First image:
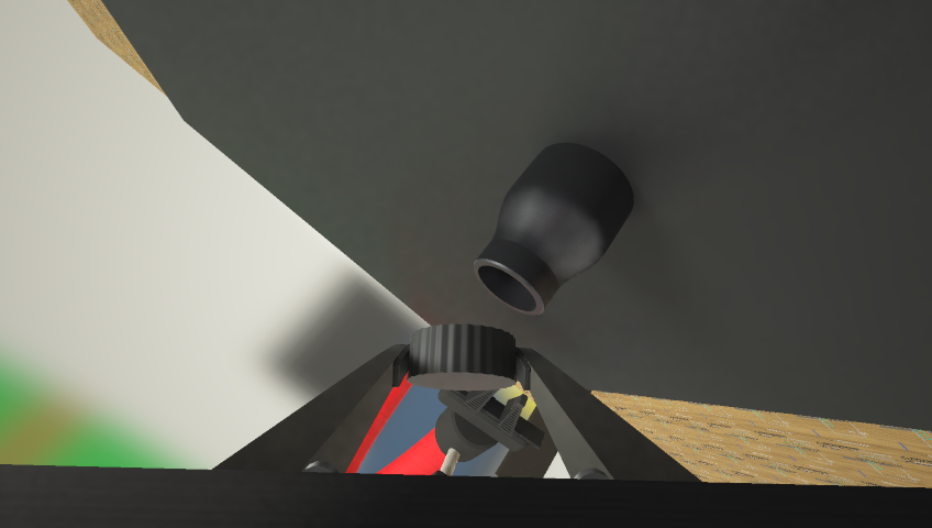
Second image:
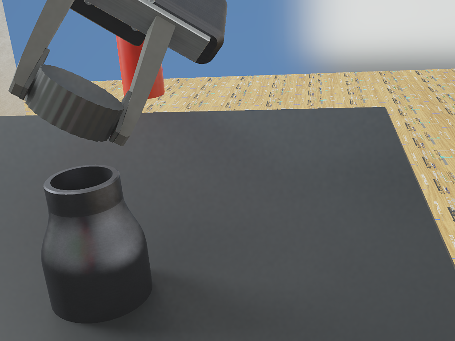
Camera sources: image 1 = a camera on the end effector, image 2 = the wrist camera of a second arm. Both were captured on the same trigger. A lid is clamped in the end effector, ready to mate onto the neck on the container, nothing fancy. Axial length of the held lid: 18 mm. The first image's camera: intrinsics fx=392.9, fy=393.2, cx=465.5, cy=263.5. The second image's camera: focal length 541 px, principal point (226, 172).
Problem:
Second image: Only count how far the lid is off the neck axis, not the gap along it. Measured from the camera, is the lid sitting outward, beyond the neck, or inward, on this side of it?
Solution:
Outward
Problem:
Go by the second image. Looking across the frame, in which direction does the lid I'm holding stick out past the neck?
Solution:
To the left.
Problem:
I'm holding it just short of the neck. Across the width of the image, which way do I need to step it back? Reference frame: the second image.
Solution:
To the right.
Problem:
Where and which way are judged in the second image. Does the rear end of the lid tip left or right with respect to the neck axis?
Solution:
Right
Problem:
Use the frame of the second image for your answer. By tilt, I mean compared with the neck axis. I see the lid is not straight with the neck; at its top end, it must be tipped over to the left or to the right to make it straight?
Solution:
It must be tipped to the left.
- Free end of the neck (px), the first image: (506, 289)
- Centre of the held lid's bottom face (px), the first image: (462, 339)
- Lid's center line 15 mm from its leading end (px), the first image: (461, 375)
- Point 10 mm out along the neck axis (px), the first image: (494, 305)
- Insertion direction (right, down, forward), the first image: [0.59, -0.73, 0.36]
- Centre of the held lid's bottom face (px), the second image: (67, 118)
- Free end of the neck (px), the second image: (81, 177)
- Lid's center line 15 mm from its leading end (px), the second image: (81, 92)
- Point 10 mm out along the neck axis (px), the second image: (78, 159)
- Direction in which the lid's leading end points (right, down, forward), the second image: [-0.50, 0.84, 0.22]
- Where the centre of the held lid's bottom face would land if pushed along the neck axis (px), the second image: (78, 176)
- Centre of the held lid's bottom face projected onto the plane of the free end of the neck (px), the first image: (503, 284)
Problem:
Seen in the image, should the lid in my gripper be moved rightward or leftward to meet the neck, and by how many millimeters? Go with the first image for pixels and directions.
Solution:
Rightward, 2 mm
